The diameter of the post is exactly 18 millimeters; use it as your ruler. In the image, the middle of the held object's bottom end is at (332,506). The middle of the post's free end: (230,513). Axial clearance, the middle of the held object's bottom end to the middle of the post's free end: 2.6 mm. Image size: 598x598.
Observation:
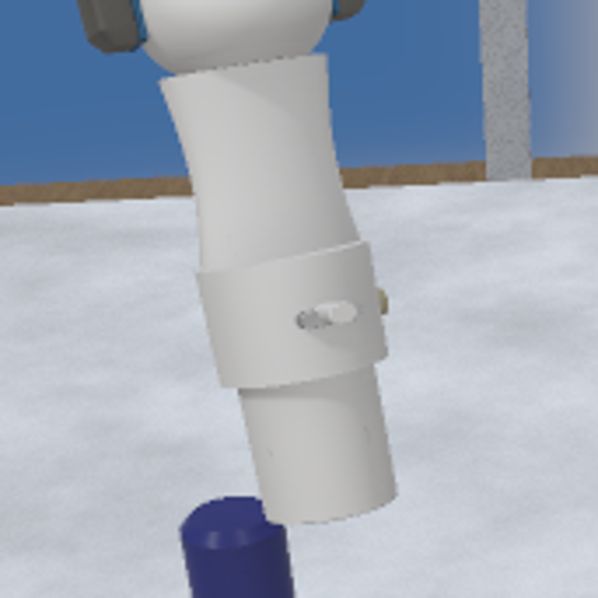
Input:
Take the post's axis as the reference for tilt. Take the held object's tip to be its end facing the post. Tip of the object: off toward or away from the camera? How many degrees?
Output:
Toward, 12°
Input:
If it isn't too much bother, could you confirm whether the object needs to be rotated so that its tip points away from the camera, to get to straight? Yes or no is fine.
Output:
Yes
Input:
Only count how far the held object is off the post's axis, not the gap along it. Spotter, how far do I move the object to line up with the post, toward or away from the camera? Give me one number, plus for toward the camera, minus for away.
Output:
-8 mm
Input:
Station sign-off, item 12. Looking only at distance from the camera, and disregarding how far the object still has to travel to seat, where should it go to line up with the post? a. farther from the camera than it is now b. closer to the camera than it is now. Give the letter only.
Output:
a
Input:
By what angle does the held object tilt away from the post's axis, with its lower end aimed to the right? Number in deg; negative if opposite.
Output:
4
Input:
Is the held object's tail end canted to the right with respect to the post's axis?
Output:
No
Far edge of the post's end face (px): (228,496)
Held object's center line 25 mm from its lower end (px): (301,351)
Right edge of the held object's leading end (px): (397,493)
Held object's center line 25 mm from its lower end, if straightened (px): (314,357)
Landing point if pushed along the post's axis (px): (333,520)
